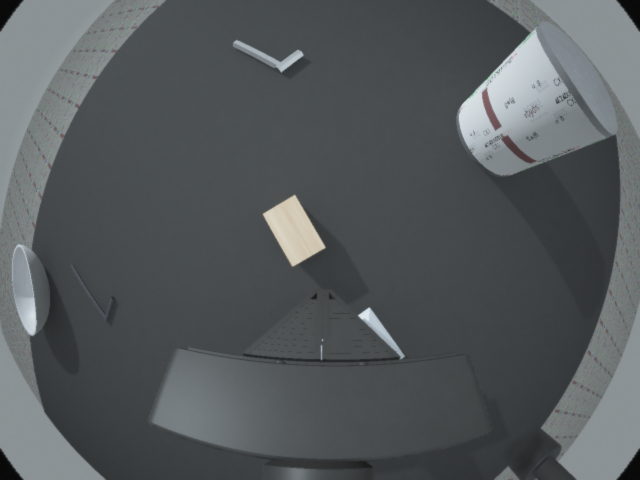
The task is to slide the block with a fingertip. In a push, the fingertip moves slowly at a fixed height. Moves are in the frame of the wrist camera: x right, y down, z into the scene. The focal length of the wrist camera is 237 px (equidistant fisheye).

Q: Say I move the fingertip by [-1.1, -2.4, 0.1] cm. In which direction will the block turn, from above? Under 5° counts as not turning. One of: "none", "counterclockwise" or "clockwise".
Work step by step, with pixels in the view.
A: The push goes from [323, 293] to [304, 252].
In the view, it goes mostly up.
The center of mass is at [295, 231].
The push's line passes through the center of mass.
Pushing up, through the center of mass, slides it with almost no turn.
Answer: none

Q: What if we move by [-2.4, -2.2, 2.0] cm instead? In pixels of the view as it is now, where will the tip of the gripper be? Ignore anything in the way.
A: [286, 254]

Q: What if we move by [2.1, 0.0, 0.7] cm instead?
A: [357, 290]
